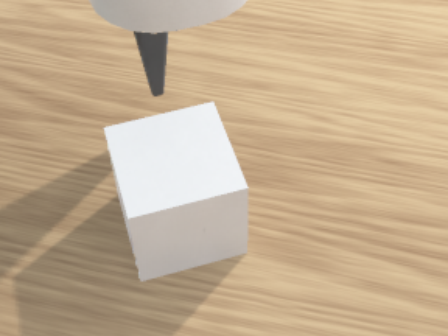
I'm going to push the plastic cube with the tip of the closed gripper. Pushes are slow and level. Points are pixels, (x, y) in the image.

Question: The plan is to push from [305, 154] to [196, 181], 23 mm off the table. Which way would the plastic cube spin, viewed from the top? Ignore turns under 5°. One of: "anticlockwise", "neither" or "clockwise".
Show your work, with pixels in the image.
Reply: In the image, it goes mostly left.
The center of mass is at [177, 191]. Projected to the push's height, it's at [176, 187].
The push's line passes through the center of mass.
Pushing left, through the center of mass, slides it with almost no turn.
Answer: neither
